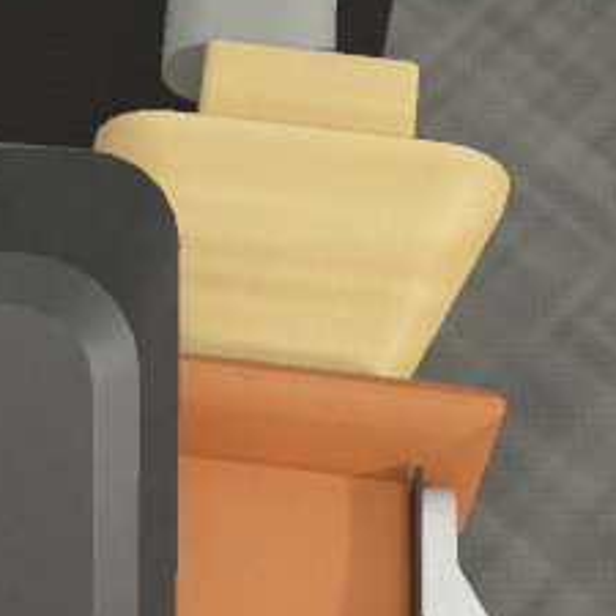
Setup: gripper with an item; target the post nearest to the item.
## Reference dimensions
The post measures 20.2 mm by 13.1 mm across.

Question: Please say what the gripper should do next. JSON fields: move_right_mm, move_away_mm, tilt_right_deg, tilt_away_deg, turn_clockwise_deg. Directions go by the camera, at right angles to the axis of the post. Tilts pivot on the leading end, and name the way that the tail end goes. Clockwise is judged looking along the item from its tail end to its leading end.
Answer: {"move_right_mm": -7.1, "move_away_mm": -0.9, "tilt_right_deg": 3, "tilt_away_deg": 0, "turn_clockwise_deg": 0}

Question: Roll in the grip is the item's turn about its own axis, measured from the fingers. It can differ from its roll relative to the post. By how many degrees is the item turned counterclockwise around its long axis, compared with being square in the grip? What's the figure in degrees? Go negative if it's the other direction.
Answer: -4

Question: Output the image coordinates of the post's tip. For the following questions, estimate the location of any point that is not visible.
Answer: (247, 77)

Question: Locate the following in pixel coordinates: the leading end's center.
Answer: (308, 90)

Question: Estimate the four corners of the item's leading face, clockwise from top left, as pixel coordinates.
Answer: (207, 37), (420, 61), (403, 140), (202, 117)

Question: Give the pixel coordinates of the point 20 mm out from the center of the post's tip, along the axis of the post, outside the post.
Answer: (239, 226)

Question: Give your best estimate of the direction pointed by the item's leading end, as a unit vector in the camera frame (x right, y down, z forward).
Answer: [0.12, -0.81, 0.57]

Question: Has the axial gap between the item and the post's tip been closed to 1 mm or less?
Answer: Yes

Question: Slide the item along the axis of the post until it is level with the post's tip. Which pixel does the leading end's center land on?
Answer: (308, 84)

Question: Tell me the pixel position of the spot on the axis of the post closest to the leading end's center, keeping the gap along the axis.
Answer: (247, 83)

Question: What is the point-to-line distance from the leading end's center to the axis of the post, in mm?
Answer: 7.2 mm
